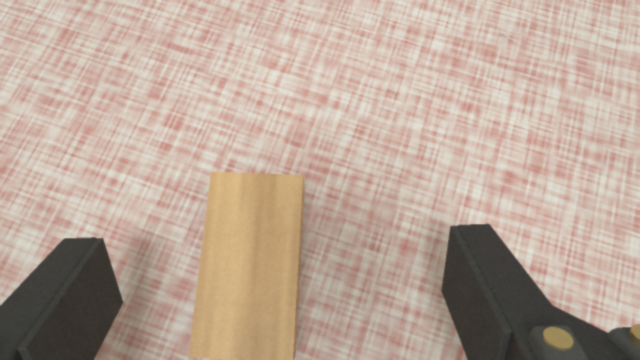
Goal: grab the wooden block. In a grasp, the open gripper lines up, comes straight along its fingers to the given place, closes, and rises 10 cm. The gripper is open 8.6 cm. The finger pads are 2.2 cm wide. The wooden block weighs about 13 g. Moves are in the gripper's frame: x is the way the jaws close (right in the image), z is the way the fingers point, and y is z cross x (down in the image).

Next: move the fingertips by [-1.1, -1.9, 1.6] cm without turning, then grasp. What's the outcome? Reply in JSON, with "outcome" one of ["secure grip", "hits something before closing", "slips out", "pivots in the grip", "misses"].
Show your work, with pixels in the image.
Open fingertips: [79, 176] and [396, 166]
Their height above the table: 3.0 cm
Way in: clear.
Between the pads: nothing. They close 1.1 cm short of it.
Answer: {"outcome": "misses"}
